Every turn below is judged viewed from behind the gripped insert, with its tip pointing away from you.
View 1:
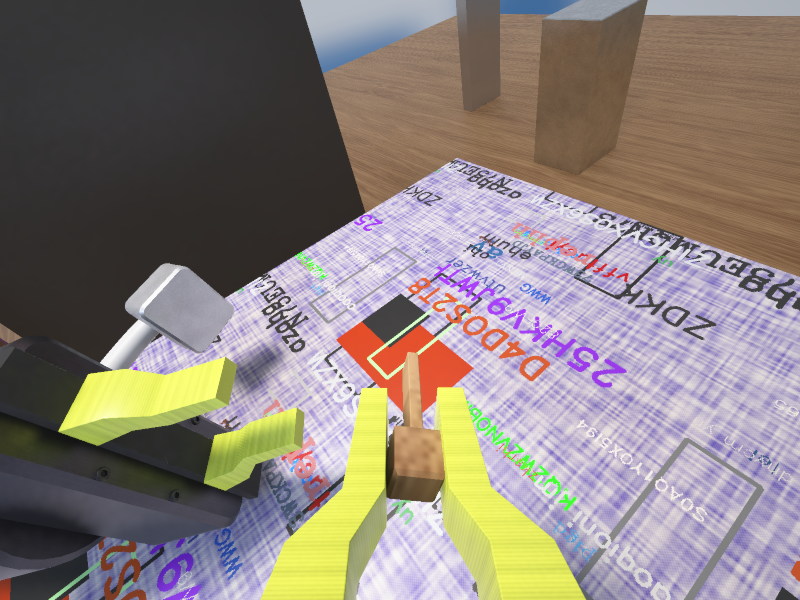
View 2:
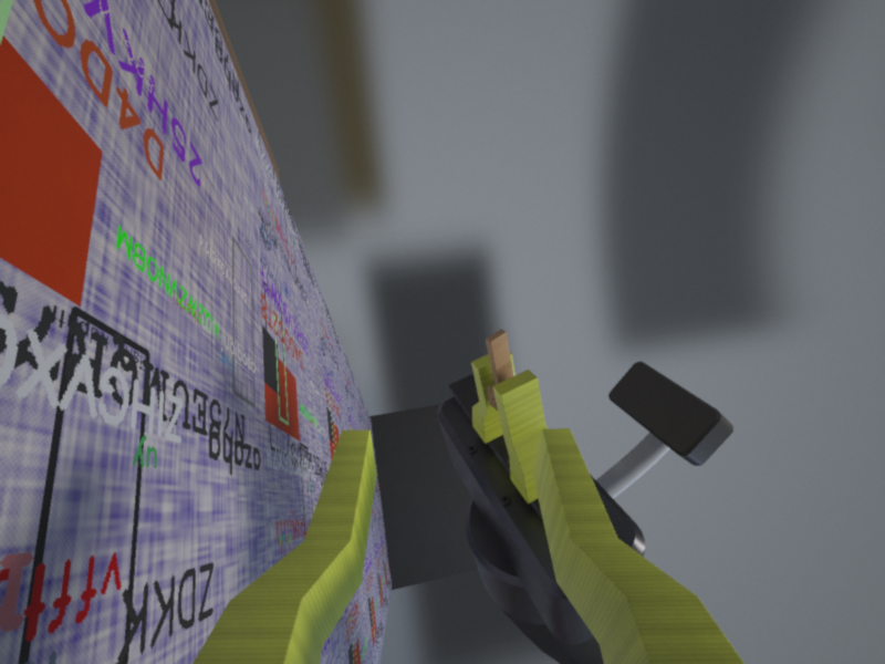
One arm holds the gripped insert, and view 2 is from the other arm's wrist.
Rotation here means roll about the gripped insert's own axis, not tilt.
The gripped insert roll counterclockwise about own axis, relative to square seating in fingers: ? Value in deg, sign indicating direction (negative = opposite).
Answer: -11.3

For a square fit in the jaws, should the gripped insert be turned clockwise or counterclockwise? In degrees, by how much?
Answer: Counterclockwise, 11.3 deg
